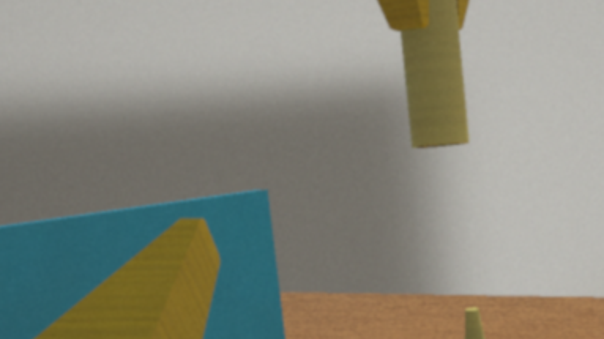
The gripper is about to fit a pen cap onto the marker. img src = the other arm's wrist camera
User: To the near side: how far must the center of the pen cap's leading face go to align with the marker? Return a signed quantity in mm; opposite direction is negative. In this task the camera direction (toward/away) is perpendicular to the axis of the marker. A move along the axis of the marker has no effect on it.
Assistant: -3.7
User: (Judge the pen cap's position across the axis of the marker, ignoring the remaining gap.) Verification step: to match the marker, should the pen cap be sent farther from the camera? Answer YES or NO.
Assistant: YES
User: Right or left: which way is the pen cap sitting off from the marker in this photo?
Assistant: left
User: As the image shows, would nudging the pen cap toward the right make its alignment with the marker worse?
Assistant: No
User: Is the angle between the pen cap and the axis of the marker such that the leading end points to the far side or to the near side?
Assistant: near side
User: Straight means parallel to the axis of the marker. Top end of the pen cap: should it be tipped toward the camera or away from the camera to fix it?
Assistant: toward
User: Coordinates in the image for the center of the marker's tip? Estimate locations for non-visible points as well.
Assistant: (472, 309)
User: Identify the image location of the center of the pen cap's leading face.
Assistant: (440, 145)
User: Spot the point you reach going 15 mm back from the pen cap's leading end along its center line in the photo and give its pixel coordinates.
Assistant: (434, 83)
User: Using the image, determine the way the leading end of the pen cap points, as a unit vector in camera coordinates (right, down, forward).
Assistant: [0.09, 0.99, 0.07]
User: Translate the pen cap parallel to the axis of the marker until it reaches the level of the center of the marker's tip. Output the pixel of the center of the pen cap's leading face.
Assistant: (456, 313)
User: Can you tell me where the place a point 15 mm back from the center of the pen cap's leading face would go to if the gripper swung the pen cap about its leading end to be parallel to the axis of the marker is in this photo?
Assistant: (434, 83)
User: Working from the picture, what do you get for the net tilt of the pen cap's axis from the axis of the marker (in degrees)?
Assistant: 2.7
